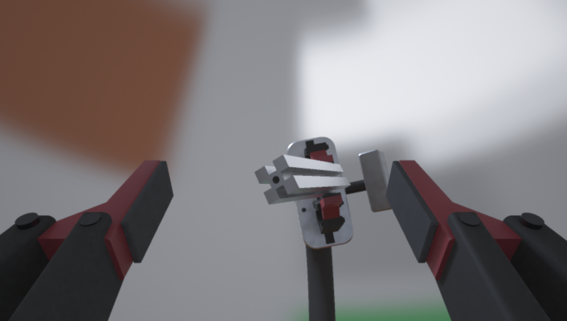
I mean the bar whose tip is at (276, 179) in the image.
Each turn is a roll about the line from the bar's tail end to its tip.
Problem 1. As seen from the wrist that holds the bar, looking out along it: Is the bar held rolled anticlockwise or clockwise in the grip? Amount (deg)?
14° clockwise
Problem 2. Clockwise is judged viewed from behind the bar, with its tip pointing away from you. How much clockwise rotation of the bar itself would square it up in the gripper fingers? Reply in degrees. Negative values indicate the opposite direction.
-14
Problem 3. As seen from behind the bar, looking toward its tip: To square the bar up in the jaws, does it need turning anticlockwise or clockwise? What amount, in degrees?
14° anticlockwise
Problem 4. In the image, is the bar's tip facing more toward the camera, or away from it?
toward
